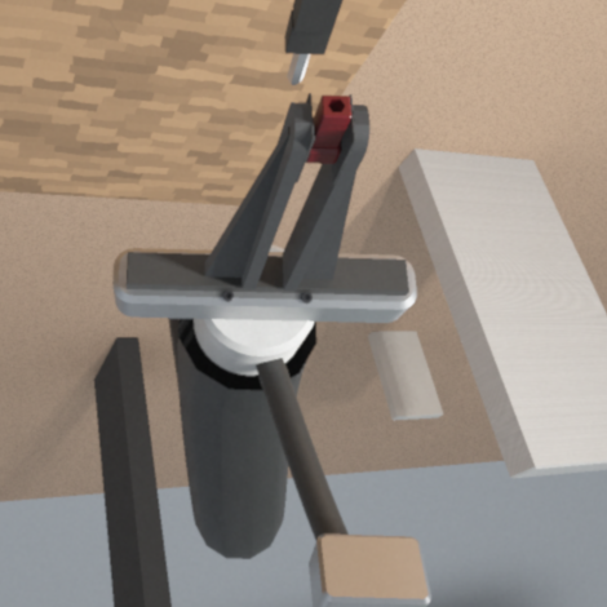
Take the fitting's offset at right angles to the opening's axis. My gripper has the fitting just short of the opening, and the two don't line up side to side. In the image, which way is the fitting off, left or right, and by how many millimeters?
Left, 12.9 mm
